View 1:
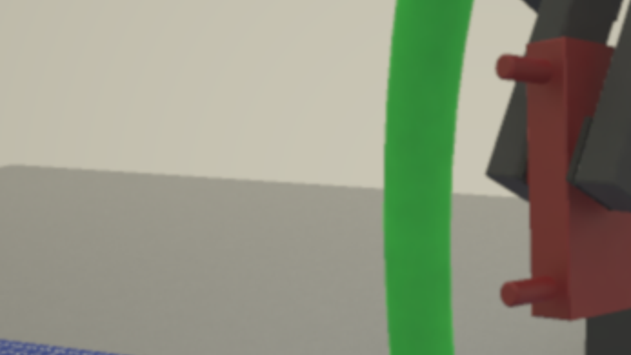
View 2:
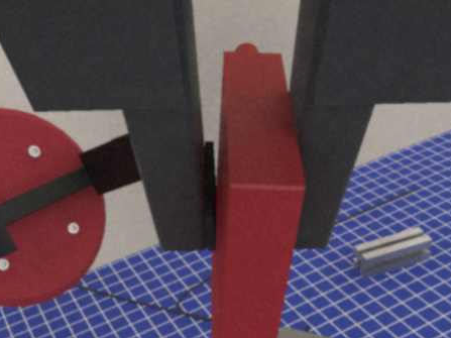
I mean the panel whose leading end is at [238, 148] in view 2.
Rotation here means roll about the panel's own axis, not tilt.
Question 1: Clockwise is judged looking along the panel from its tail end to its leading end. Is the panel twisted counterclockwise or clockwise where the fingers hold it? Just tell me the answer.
clockwise
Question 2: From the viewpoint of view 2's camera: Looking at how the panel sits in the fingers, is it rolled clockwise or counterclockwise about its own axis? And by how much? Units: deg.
4° clockwise
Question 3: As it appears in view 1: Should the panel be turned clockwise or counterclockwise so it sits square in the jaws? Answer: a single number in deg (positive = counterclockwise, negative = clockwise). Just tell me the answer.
-4
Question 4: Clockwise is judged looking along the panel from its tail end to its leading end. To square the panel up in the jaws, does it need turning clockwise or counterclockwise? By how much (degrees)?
4° counterclockwise
